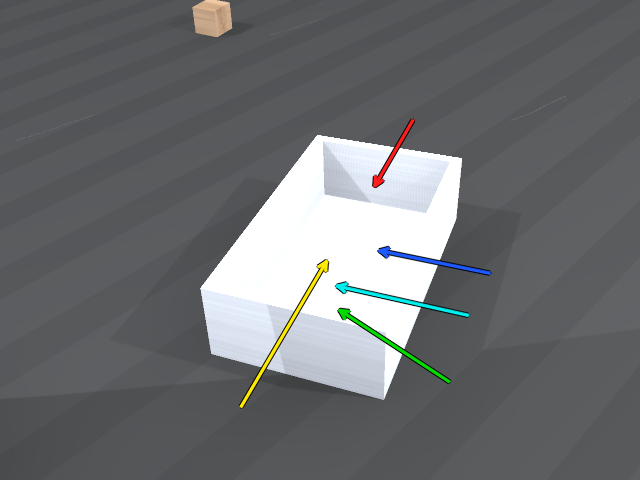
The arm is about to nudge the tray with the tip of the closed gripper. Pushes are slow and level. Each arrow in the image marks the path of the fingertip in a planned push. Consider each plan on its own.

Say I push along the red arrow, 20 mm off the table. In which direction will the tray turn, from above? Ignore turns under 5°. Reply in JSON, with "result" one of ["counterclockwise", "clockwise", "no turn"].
{"result": "no turn"}

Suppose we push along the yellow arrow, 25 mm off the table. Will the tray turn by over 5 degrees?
No

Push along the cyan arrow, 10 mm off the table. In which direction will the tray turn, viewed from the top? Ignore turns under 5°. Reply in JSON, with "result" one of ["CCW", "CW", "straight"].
{"result": "CW"}

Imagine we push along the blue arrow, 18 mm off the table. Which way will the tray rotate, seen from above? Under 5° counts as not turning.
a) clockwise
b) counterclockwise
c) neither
c
